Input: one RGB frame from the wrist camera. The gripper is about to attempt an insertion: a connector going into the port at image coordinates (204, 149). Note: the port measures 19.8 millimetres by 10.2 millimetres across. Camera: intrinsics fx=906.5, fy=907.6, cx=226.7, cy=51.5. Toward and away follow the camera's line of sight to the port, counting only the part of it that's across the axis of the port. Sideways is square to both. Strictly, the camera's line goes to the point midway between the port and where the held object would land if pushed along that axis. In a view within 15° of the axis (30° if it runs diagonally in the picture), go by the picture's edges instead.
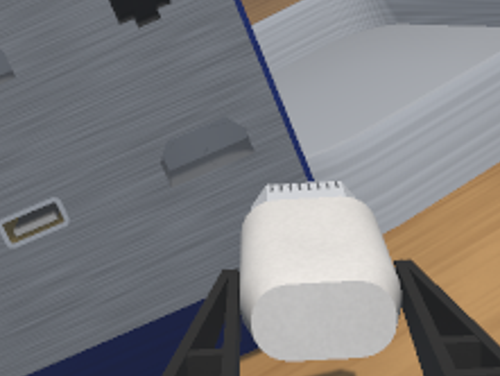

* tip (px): (304, 207)
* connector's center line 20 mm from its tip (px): (312, 252)
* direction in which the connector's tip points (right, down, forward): [0.02, -0.19, 0.98]
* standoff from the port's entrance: 34.8 mm
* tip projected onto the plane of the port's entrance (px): (275, 153)
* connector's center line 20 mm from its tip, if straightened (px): (328, 251)
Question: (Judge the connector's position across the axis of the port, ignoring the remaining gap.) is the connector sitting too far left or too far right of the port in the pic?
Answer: too far right
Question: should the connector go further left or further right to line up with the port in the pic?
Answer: further left
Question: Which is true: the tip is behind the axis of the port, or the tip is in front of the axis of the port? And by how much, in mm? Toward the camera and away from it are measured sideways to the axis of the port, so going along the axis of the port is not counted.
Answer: 6.9 mm behind
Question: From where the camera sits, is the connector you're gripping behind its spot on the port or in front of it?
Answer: Behind
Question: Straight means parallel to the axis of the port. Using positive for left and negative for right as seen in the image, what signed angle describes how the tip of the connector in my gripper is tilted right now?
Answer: -7°
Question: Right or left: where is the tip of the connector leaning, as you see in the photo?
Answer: right
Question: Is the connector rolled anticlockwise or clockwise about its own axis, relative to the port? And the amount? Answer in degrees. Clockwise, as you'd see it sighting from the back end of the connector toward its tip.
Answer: 18° clockwise
